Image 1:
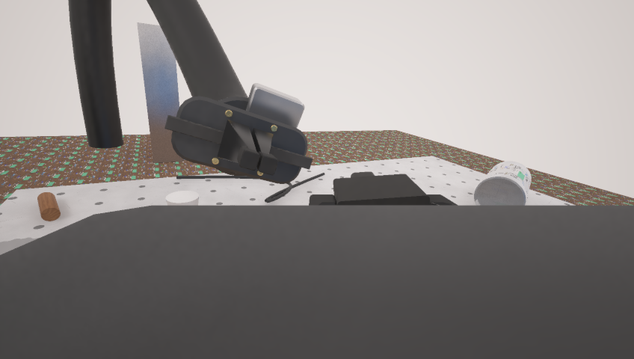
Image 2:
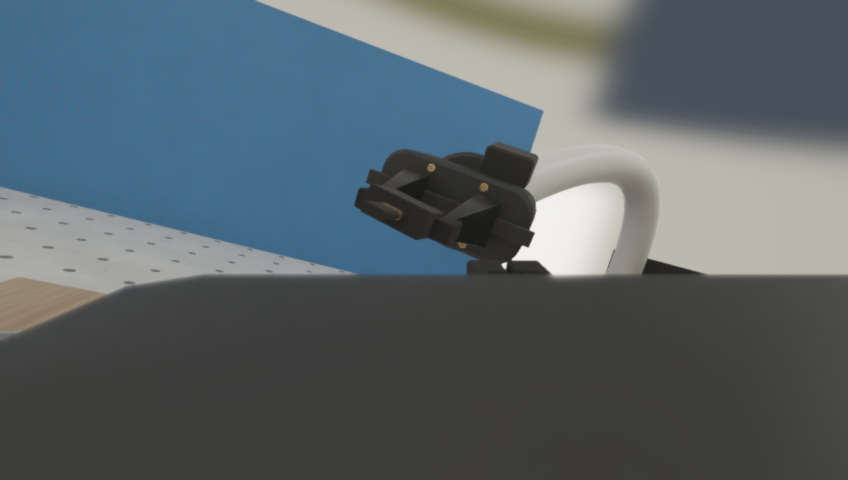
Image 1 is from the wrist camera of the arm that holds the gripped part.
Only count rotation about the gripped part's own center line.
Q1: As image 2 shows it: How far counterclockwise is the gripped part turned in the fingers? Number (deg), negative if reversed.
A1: -4.1

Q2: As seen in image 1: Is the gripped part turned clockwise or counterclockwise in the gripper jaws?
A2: counterclockwise

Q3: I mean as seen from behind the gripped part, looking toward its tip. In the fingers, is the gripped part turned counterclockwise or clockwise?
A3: counterclockwise

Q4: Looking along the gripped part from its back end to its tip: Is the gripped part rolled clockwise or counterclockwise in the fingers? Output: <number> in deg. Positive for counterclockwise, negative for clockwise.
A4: 4.1

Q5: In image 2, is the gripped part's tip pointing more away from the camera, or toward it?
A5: toward
